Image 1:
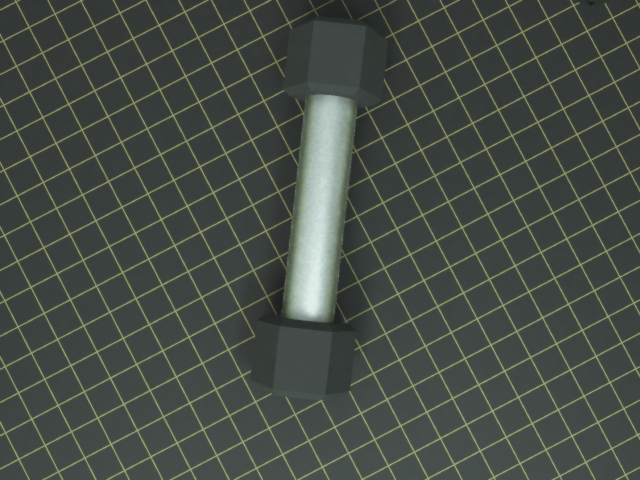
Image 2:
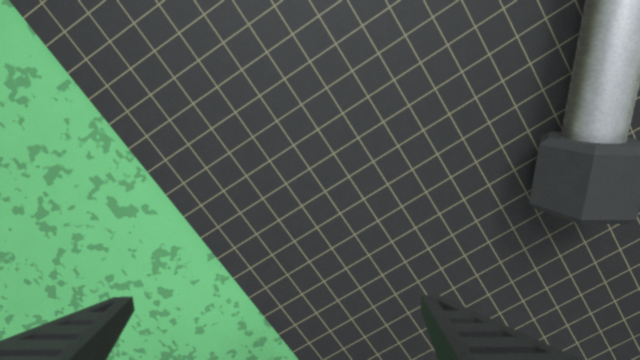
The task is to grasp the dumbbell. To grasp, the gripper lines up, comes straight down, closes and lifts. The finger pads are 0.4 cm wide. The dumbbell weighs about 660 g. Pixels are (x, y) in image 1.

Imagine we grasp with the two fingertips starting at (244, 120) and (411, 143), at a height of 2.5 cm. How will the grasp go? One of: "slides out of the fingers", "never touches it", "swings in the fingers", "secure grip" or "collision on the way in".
slides out of the fingers
